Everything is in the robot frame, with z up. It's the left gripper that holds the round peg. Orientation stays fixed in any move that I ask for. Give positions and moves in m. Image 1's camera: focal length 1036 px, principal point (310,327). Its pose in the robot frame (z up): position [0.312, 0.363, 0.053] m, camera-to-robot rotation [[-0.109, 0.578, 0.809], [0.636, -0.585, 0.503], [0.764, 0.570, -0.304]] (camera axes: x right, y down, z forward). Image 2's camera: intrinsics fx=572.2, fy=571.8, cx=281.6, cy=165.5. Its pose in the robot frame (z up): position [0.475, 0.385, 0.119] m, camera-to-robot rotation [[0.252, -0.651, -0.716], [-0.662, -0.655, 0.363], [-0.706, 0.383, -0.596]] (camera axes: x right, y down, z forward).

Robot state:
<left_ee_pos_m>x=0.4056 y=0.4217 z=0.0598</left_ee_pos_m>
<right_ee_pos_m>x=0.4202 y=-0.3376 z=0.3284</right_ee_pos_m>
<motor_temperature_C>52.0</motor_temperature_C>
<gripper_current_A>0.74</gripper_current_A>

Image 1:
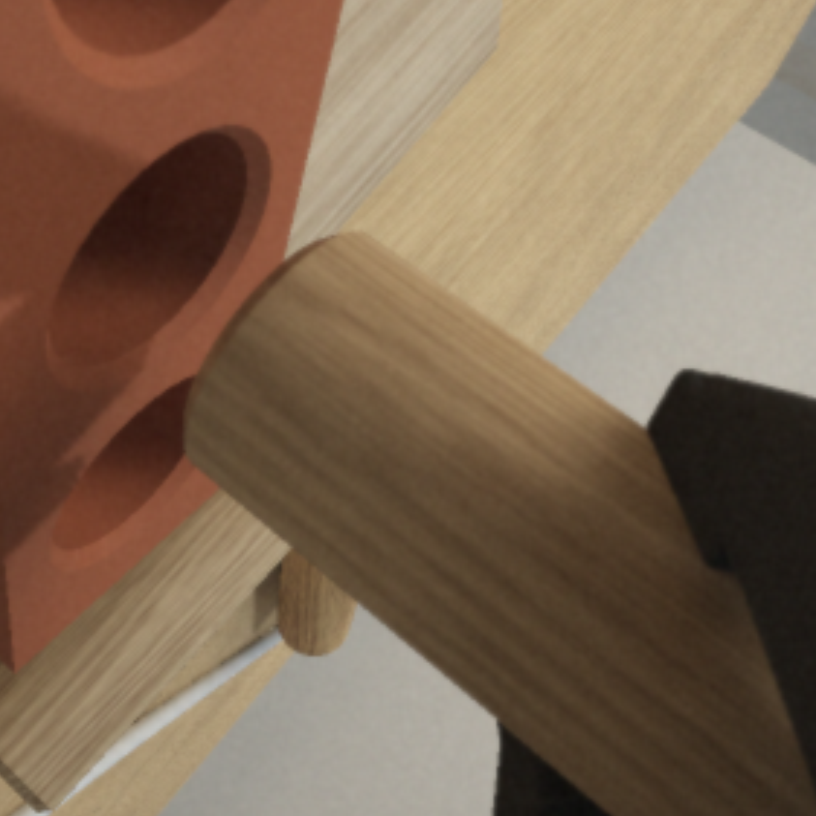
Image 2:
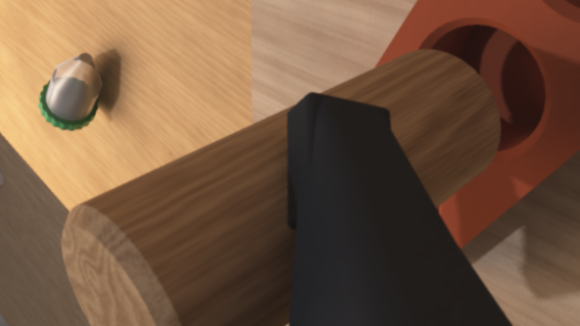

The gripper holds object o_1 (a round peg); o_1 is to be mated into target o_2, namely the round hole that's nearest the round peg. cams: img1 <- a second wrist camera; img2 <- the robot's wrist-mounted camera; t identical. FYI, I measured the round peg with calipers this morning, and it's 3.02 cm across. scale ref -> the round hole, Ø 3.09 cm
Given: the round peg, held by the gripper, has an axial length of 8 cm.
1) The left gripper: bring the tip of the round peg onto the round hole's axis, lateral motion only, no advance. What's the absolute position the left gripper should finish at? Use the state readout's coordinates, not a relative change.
x=0.4059 y=0.4217 z=0.0598
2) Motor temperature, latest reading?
52.0 C
